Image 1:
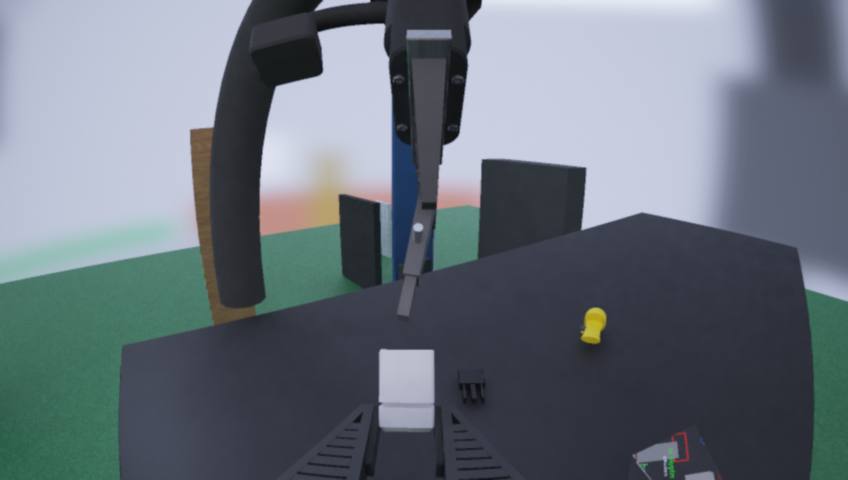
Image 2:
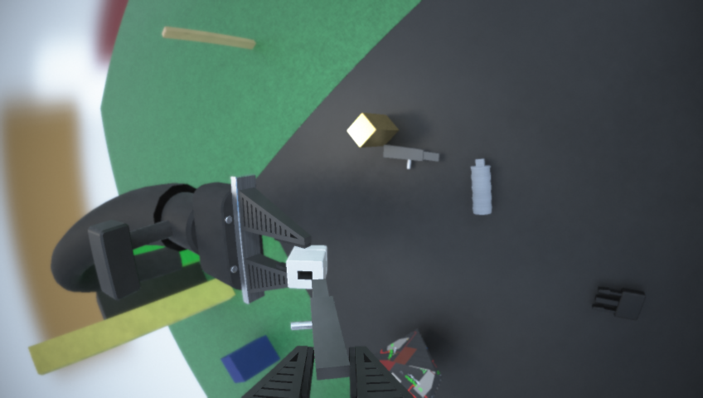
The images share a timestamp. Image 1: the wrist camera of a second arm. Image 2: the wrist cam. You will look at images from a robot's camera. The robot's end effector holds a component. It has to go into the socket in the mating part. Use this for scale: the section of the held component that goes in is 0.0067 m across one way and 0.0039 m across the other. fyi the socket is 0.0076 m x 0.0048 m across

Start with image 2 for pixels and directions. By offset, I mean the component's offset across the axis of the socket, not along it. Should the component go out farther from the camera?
Yes
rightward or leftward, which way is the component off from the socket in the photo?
rightward
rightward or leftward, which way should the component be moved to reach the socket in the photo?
leftward
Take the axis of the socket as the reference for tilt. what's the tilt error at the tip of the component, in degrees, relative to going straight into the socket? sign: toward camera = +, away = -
+6°
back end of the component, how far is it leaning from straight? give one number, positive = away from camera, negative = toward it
+6°
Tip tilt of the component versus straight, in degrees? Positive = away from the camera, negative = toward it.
-6°
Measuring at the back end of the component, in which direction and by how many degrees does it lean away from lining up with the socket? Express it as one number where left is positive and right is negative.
-13°
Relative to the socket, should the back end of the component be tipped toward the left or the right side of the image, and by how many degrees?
Toward the left side, 13 degrees
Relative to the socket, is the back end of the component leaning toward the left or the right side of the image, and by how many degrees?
Toward the right side, 13 degrees
